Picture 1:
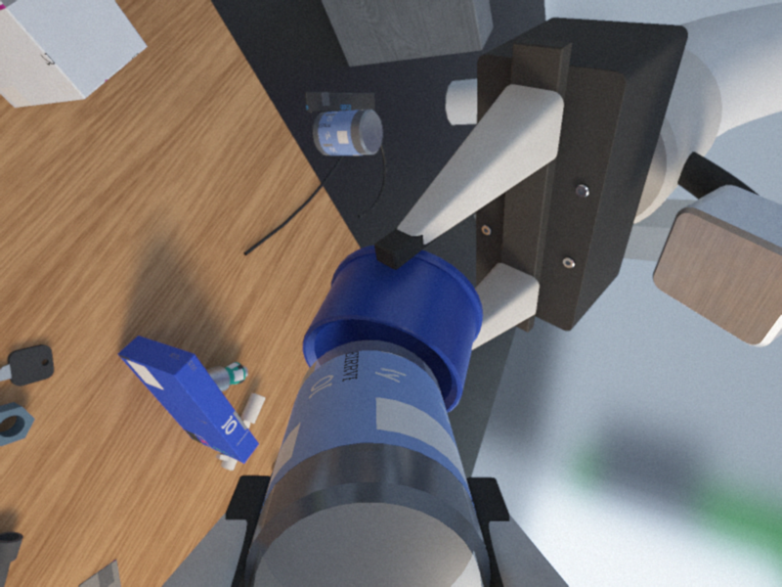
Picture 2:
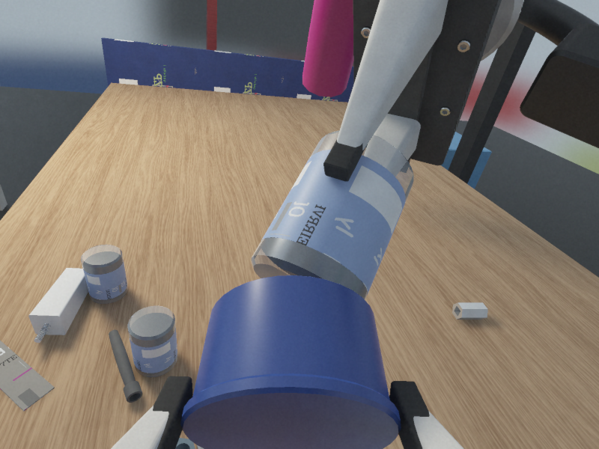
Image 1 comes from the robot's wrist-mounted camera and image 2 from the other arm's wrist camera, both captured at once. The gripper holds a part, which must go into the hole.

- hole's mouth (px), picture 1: (378, 374)
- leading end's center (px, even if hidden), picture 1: (369, 403)
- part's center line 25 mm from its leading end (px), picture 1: (369, 461)
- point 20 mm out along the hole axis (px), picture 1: (356, 432)
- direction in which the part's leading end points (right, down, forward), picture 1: [-0.03, -0.30, 0.95]
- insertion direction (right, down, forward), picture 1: [0.30, -0.68, 0.66]
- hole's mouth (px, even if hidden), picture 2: (292, 326)
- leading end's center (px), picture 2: (300, 292)
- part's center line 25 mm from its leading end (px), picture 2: (330, 231)
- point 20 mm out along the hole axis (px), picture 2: (293, 276)
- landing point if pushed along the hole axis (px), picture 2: (300, 324)
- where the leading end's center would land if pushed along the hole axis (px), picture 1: (382, 369)
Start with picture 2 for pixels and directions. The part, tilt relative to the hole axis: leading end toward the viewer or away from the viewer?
away
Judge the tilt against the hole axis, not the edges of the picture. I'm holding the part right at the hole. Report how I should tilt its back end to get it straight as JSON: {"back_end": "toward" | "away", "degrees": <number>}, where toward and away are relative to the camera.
{"back_end": "away", "degrees": 22.5}
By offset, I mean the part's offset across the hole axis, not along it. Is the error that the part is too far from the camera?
No
